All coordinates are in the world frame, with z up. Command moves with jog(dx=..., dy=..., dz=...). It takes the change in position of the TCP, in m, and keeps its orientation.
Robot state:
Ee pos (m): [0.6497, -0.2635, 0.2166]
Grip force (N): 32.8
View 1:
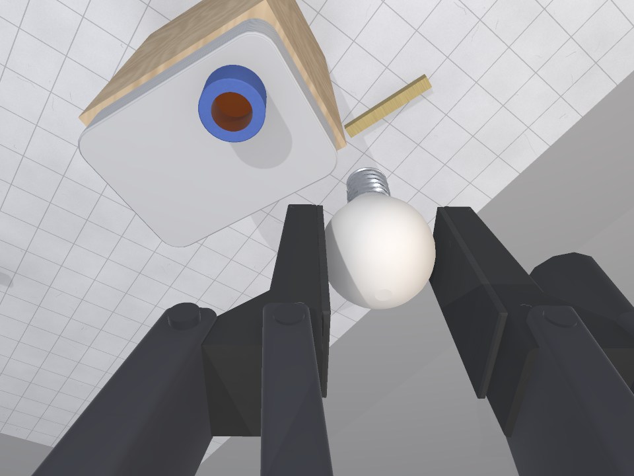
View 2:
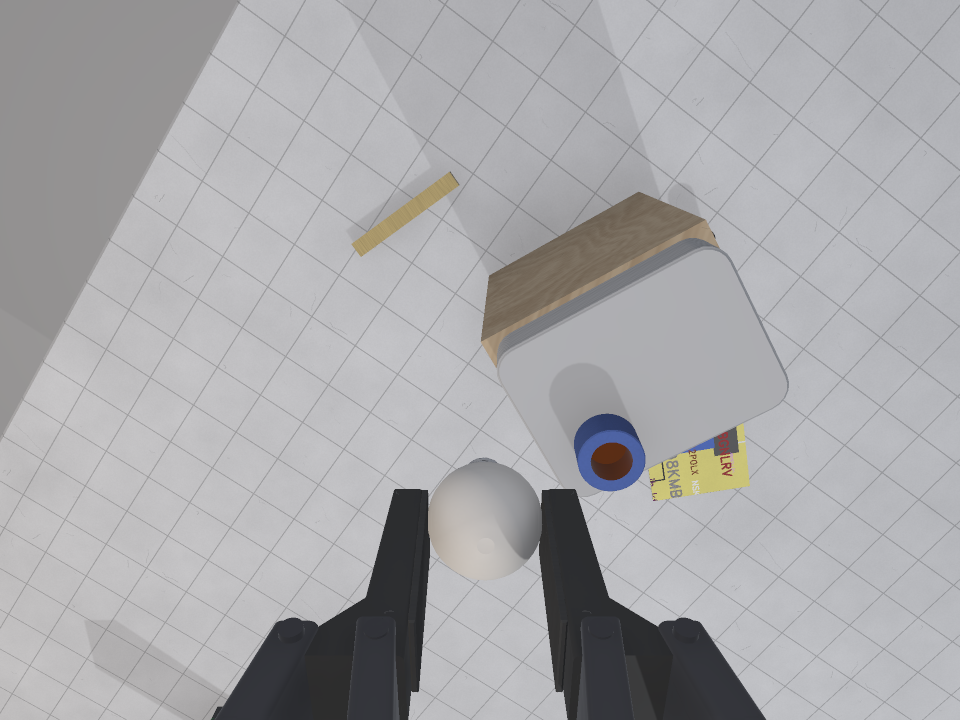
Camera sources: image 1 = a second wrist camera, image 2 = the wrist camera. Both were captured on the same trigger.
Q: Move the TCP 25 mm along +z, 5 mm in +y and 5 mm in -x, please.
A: jog(dx=-0.0050, dy=0.0050, dz=0.0250)

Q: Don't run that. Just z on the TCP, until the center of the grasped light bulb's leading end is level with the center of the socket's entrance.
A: jog(dx=0.0000, dy=0.0000, dz=-0.0300)
